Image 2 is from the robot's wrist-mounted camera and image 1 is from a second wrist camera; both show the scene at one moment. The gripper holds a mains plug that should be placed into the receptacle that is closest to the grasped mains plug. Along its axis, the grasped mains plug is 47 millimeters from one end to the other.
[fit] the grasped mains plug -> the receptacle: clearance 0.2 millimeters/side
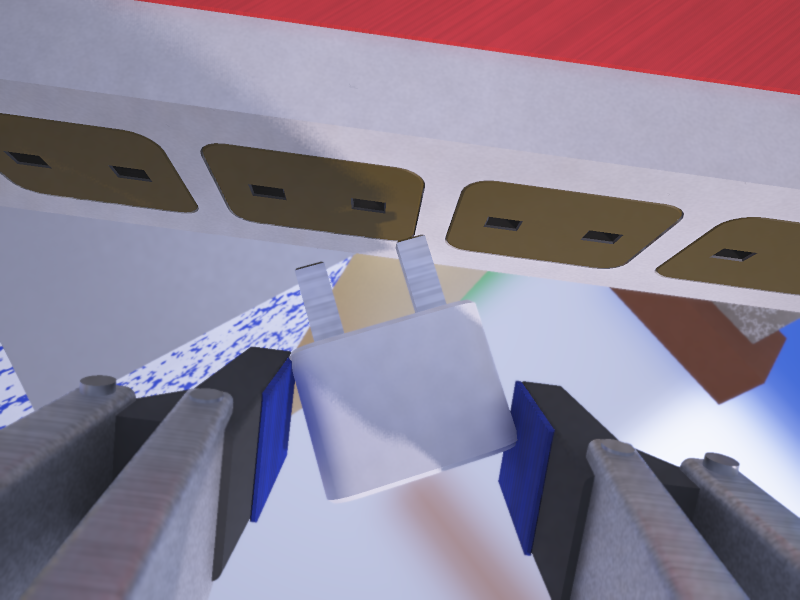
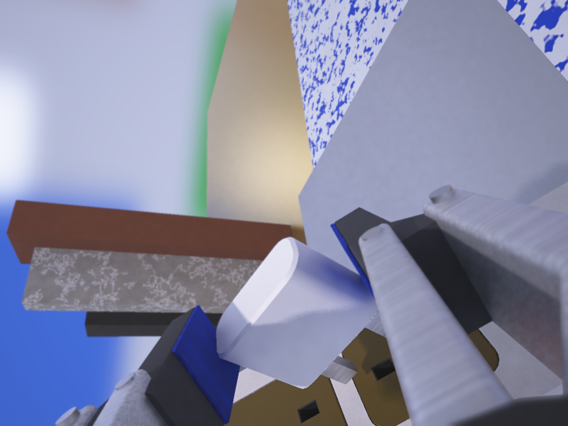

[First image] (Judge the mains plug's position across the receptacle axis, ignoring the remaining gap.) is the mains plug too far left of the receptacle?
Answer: no
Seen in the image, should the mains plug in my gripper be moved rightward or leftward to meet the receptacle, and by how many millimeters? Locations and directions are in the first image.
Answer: Leftward, 10.6 mm
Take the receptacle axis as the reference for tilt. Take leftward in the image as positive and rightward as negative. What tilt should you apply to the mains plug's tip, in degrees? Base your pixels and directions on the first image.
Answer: -24°
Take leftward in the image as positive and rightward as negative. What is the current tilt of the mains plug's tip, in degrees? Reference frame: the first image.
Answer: 24°
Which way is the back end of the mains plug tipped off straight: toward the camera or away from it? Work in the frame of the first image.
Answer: The back end is tipped away from the camera.
